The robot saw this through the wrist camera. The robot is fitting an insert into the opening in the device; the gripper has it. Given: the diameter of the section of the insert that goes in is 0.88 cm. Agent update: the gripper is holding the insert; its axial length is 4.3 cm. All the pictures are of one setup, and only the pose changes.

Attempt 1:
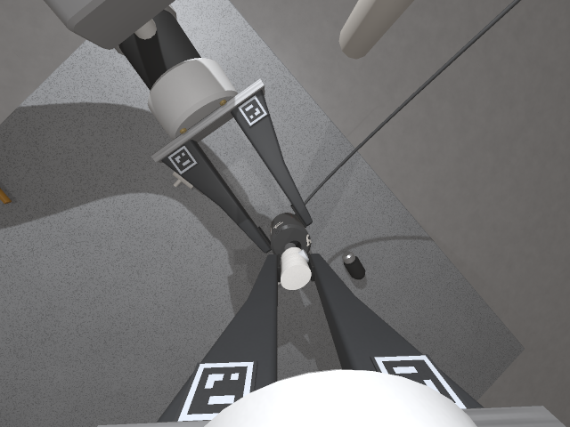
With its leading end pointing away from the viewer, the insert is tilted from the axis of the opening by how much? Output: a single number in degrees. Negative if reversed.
-2
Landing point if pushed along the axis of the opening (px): [290, 247]

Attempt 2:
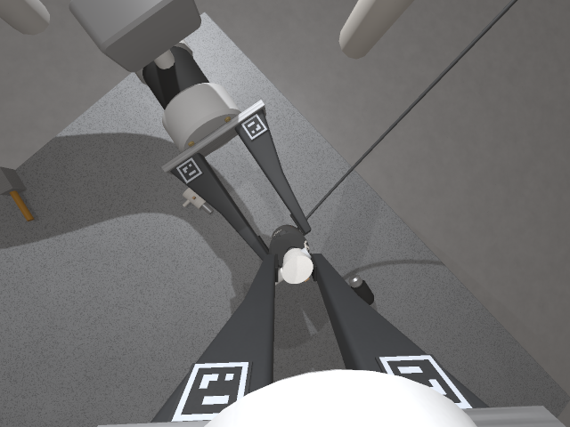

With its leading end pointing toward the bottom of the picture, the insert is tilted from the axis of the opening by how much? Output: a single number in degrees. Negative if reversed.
0
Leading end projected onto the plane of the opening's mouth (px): [292, 253]

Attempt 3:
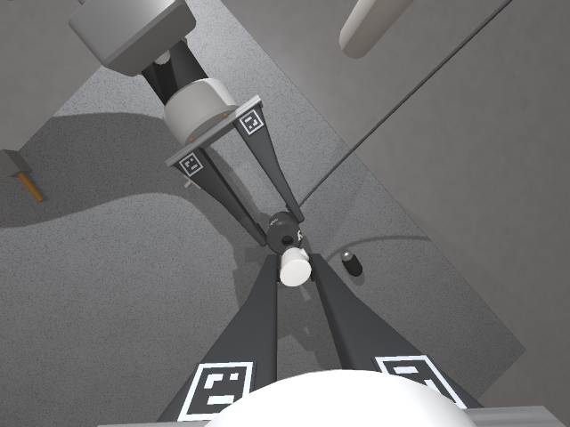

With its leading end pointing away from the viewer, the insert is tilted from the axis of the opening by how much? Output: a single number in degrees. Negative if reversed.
5
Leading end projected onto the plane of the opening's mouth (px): [289, 241]

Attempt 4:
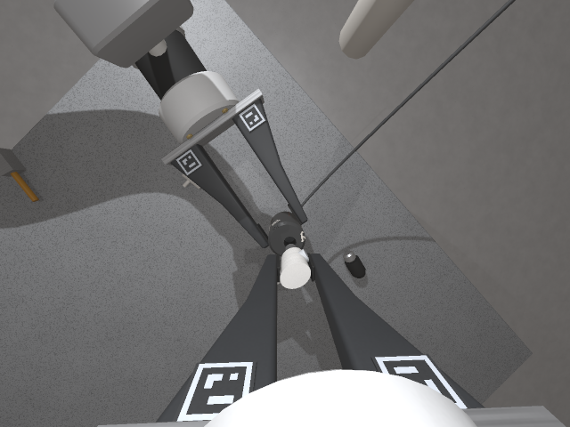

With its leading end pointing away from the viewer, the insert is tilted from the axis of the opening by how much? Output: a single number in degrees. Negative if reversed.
0
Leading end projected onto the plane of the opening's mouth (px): [290, 242]

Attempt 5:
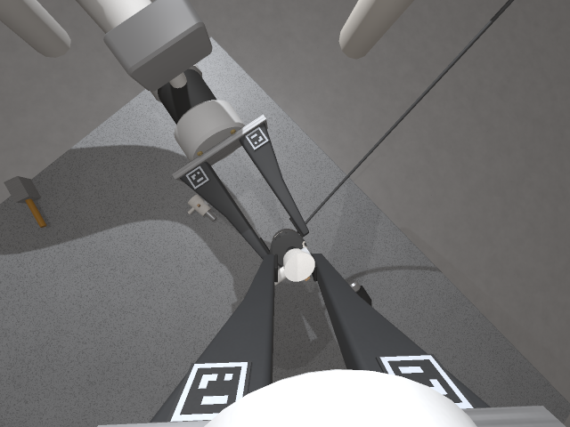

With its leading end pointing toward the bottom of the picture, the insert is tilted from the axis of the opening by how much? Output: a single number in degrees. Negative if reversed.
1
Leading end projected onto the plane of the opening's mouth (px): [290, 251]

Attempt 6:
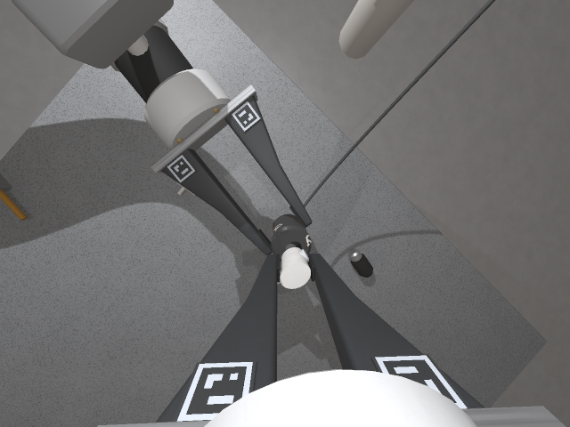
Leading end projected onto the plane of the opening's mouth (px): [290, 248]

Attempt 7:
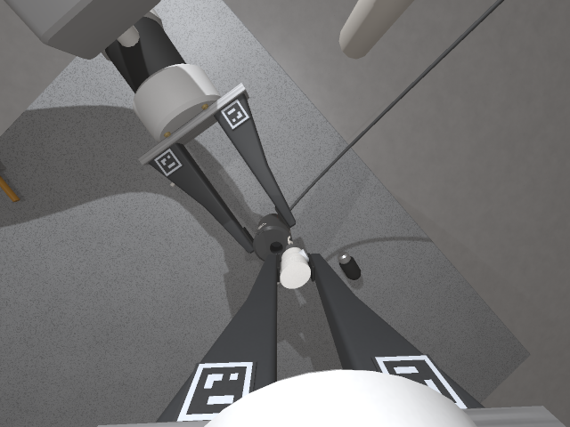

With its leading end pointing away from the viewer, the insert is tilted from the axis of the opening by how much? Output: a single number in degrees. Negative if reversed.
1
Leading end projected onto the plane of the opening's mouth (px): [290, 247]

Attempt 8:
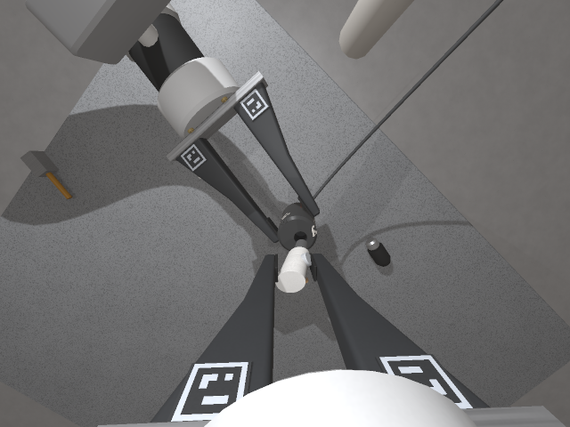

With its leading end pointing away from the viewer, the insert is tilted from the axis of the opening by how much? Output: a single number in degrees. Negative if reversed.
-7
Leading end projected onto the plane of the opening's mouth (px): [302, 240]
